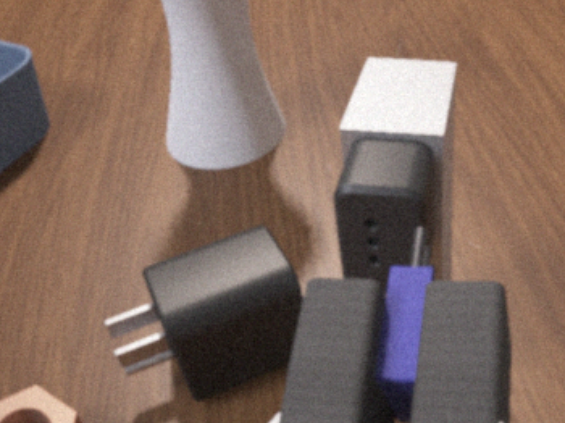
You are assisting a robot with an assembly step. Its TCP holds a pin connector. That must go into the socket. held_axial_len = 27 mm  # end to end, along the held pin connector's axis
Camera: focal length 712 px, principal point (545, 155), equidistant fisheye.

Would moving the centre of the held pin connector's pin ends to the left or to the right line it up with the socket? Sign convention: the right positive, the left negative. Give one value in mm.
-9.7

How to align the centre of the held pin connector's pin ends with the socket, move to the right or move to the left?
Left

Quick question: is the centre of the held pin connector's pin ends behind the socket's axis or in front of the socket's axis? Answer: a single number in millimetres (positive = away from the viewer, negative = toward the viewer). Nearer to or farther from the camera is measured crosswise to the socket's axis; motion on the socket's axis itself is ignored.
-24.5

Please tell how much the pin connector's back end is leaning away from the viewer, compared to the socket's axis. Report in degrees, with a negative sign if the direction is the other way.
13

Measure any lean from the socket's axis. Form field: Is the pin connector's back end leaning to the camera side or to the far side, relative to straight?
The back end leans 13° to the far side.

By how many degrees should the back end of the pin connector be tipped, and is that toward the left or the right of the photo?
2°, toward the left.

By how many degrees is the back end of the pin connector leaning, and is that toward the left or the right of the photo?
2°, toward the right.

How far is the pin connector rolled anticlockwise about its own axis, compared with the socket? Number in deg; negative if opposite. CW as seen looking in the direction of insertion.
6

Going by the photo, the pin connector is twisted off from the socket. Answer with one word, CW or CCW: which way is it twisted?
CCW

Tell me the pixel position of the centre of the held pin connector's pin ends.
(425, 249)

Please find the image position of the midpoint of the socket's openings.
(372, 243)

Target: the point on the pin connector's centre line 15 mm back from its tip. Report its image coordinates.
(415, 331)

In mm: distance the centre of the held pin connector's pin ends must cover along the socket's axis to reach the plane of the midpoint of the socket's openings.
25.0 mm

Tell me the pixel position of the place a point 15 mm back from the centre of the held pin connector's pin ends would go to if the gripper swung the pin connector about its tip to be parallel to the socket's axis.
(415, 318)

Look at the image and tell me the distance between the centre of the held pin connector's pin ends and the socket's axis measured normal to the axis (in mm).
26.3
